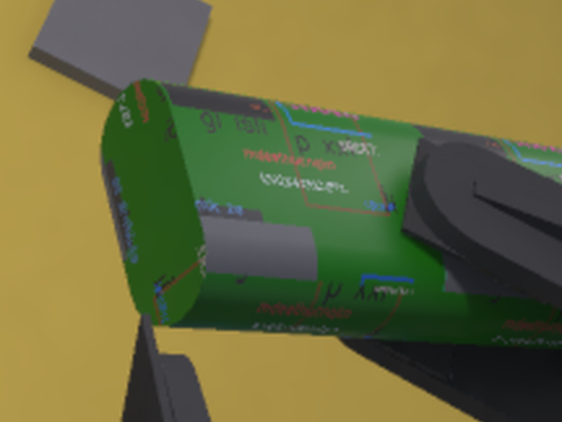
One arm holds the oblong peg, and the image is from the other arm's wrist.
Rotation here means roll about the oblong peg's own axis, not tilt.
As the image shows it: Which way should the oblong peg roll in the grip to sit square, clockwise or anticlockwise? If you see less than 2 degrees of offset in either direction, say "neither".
Anticlockwise
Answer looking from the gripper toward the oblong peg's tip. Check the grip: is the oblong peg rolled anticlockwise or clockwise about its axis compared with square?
Anticlockwise
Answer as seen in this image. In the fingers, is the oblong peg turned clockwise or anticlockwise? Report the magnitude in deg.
Clockwise, 8 degrees
